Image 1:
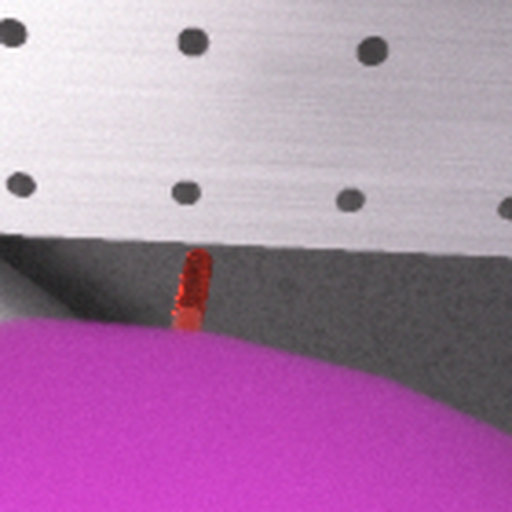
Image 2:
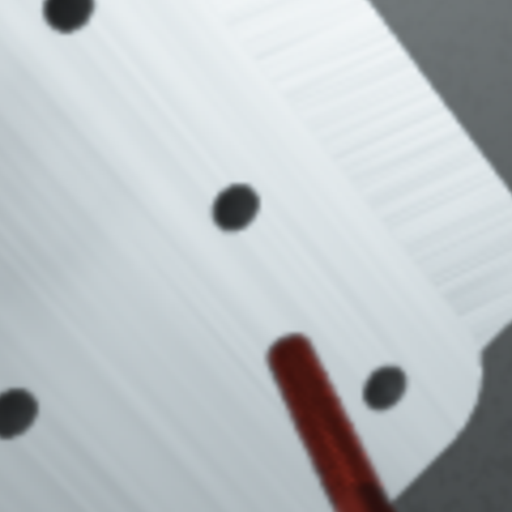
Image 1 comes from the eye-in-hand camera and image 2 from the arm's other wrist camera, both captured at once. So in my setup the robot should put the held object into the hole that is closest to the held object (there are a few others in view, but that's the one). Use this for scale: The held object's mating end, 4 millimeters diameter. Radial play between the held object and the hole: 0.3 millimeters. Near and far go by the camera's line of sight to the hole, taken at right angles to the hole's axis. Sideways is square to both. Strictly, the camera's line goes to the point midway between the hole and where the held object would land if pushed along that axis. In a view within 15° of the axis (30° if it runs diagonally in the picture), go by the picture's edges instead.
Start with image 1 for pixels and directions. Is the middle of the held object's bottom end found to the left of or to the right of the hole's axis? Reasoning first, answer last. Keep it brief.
Leading end at [199, 260], hole at [186, 192]
Gap along the axis ≈ 23.1 mm
Pushed straight in, it lands at [201, 168]
Its miss has a component of 14.3 px to the right
Scale that way ≈ 6.5 px/mm
Offset = 14.3 / 6.5 = 2.2 mm
Answer: right
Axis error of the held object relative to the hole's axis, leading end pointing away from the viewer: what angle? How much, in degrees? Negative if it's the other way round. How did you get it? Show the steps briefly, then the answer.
If it were straight, the held object would be seen about 37° from end-on
It's seen about 27° from end-on
Its rear end leans 37 - 27 = 10° toward the viewer, so its leading end points away from the viewer
Answer: 10
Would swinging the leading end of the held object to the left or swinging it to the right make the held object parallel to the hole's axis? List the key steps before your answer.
Leading end at [199, 260]
10 mm back along its center line: [193, 294]
If it were straight, that would be at [198, 306]
The difference has a component of 5.6 px to the left
At about 7.54 px/mm, that's 5.6 / 7.54 = 0.7 mm
Its rear end leans asin(0.7 / 10) = 4° that way, so its leading end points to the right
Answer: left
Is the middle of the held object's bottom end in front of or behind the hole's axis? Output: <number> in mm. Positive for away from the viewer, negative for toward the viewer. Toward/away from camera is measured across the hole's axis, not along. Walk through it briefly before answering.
Image 1: leading end at [199, 260], hole at [186, 192]
Image 2: leading end at [288, 352], hole at [235, 207]
Let g be the gap along the axis, d the offset away from image 1's camera, and s the offset to the right in image 1
s ≈ 2.2 mm
In image 1 it looks 9.3 mm out along the axis: 0.56 g + 0.83 d - 0.01 s = 9.3
In image 2 it looks -4.5 mm across the axis (right is positive): 1.0 d + 0.03 s = -4.5
Solving: g = 23.4 mm, d = -4.6 mm
Answer: -4.6
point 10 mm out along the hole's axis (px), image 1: [185, 230]
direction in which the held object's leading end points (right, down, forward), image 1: [0.07, -0.52, 0.85]
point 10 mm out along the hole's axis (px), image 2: [280, 256]
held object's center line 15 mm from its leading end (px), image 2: [354, 489]
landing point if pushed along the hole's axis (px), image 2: [183, 227]
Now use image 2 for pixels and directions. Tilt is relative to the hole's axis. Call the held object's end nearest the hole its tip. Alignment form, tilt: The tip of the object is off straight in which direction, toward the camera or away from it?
The tip is off straight by 4° toward the camera.
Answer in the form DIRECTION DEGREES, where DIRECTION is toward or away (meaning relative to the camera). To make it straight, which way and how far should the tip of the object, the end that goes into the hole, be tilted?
away 4
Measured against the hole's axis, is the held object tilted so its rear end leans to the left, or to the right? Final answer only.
left
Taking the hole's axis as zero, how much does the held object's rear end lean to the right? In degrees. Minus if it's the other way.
-10
